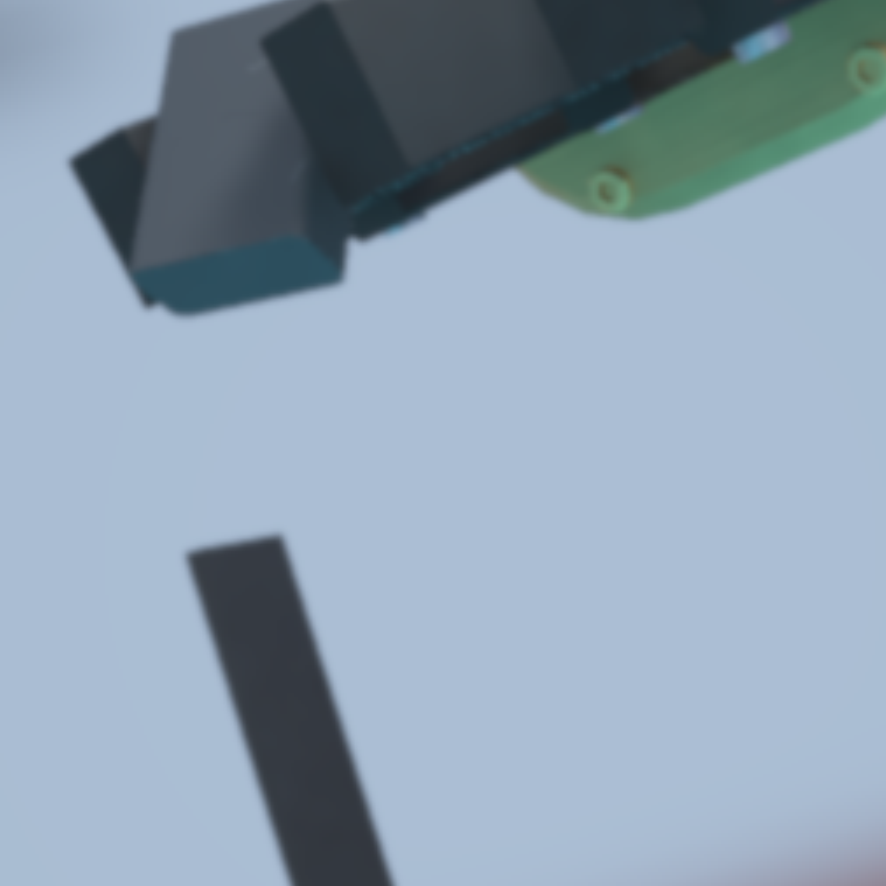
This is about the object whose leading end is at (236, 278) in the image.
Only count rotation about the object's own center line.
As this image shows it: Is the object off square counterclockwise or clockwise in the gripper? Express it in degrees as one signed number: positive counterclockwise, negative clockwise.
-16.9
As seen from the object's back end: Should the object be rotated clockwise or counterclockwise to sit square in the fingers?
clockwise
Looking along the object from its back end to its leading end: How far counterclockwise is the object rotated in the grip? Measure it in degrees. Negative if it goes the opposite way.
16.9
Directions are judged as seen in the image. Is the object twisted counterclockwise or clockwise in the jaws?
clockwise
